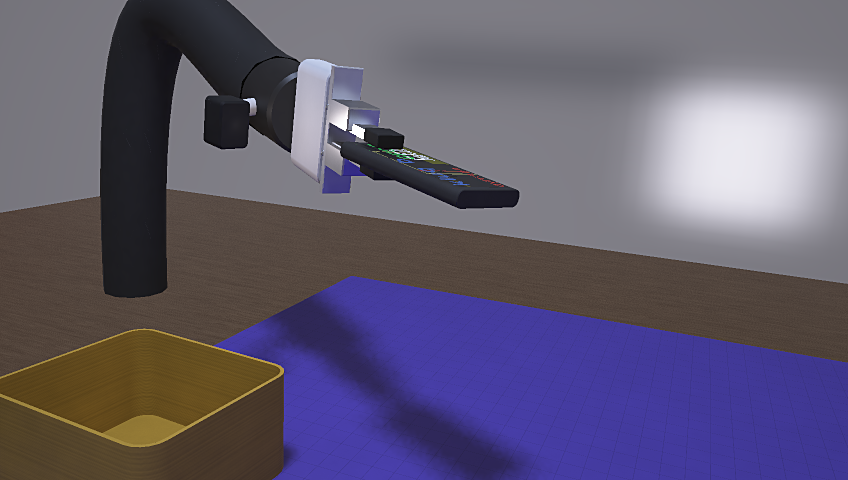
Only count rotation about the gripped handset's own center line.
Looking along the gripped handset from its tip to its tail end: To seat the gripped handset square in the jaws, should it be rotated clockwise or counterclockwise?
counterclockwise

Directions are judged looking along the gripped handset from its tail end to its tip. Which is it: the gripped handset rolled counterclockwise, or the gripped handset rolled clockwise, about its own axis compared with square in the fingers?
counterclockwise

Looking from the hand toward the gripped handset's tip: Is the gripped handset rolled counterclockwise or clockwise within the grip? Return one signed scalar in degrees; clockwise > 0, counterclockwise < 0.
-4

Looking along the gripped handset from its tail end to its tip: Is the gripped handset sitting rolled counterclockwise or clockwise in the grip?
counterclockwise
